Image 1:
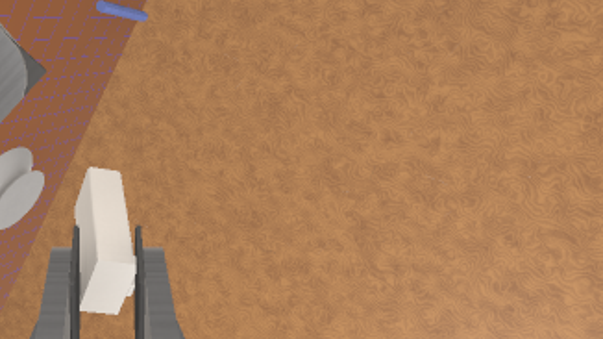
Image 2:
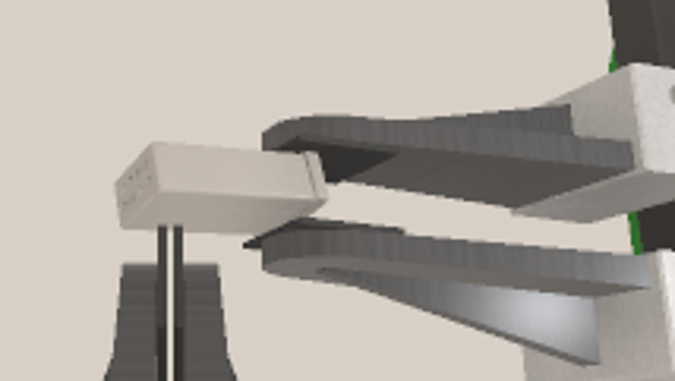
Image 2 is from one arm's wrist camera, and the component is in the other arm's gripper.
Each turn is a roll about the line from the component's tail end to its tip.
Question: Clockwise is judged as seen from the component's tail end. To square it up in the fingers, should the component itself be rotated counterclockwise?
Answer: Yes
